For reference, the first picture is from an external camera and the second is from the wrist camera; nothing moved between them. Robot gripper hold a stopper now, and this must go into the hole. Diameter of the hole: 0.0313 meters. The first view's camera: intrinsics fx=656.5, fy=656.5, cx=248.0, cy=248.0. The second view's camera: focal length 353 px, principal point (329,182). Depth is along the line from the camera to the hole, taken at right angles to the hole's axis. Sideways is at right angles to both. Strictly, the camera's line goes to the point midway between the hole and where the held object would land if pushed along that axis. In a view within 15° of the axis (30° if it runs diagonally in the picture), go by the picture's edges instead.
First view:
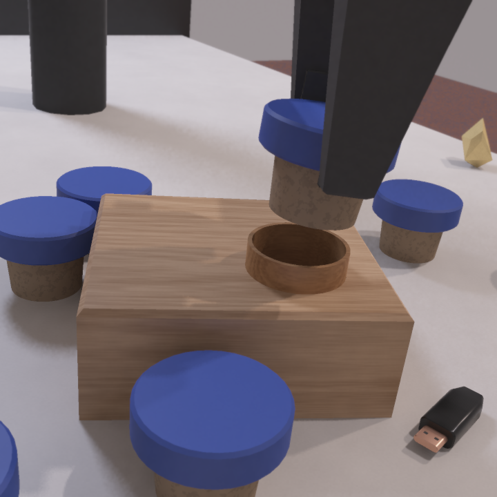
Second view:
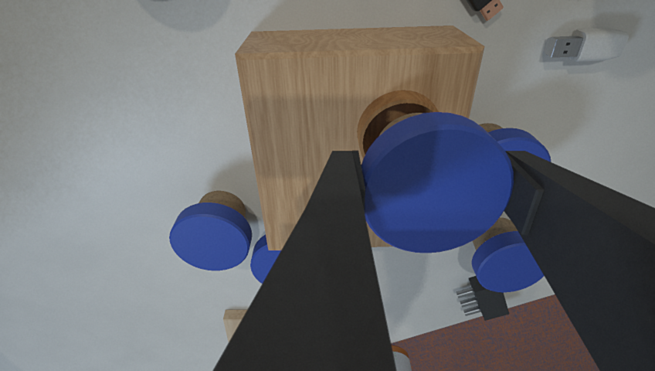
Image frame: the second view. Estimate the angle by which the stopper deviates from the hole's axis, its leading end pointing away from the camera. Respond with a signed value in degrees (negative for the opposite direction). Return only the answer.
+5

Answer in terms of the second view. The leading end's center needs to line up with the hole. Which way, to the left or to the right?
left

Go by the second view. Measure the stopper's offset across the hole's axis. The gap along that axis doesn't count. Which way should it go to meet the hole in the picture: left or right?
Left

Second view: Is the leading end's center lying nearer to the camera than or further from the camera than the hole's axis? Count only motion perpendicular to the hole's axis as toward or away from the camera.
nearer

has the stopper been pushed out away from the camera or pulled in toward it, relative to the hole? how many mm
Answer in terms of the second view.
pulled in toward the camera, 2 mm

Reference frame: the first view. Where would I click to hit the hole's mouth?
(299,243)

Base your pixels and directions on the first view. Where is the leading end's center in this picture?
(312,211)

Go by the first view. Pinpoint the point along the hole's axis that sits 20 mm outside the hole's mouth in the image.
(307,186)

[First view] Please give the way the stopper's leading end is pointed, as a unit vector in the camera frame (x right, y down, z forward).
[-0.17, 0.90, 0.41]

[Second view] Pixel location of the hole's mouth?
(402,141)

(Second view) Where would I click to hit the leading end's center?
(413,150)

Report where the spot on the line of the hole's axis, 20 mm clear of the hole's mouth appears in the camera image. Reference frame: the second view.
(413,168)

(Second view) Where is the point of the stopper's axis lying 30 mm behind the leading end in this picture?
(435,195)

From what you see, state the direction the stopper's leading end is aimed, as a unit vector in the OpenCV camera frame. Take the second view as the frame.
[0.00, -0.50, 0.87]

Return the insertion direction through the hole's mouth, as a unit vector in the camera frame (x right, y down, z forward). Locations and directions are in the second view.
[-0.02, -0.57, 0.82]

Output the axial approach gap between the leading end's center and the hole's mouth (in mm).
12 mm

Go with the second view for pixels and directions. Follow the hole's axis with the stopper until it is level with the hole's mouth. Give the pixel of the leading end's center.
(407,135)

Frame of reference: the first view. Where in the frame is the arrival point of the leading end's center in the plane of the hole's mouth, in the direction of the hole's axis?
(307,245)

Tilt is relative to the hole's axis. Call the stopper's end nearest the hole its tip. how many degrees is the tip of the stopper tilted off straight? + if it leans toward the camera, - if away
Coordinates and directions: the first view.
+2°

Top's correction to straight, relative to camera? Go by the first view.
2° toward the camera.
